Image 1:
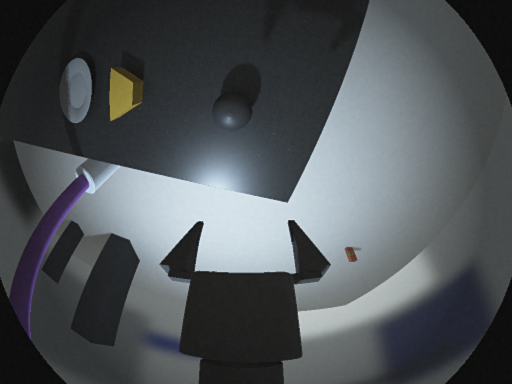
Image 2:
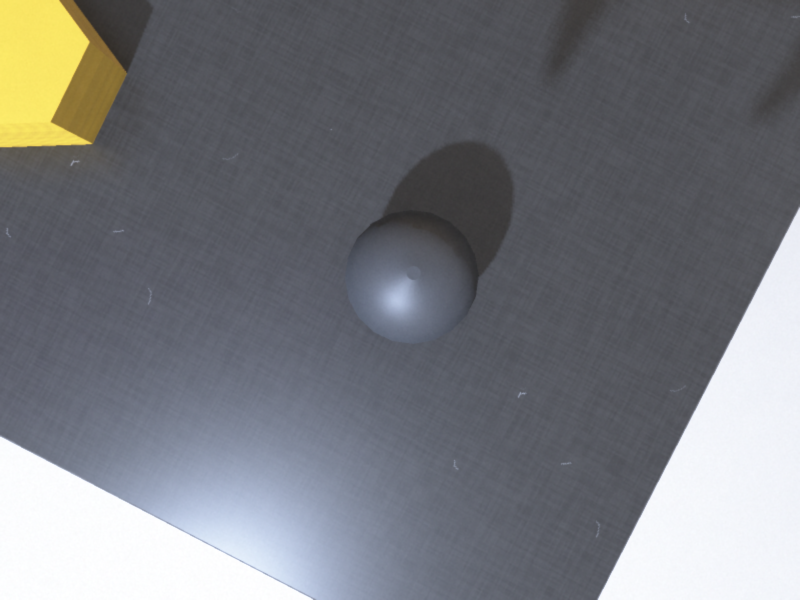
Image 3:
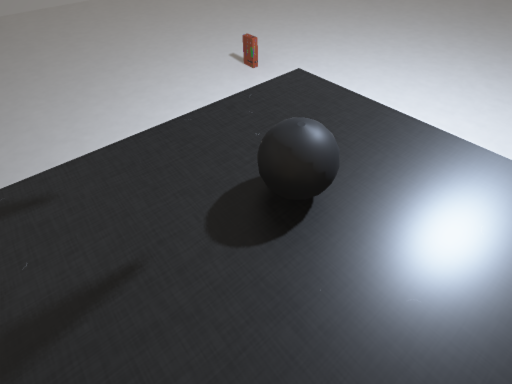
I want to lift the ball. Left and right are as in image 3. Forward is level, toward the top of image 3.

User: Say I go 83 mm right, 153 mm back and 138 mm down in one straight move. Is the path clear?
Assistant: Yes.
